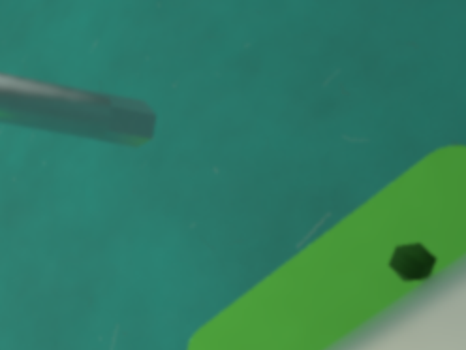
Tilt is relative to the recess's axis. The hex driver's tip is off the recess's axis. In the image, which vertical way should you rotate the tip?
Down
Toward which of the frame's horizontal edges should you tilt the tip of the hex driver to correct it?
Toward the bottom edge
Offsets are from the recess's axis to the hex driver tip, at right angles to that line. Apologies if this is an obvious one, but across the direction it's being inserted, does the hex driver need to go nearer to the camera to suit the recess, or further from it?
nearer
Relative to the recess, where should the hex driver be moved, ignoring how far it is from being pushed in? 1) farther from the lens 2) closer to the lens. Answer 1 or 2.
2
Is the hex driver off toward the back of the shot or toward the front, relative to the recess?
Toward the back
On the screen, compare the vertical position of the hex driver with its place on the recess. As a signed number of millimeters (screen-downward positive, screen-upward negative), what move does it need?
-7.2 mm
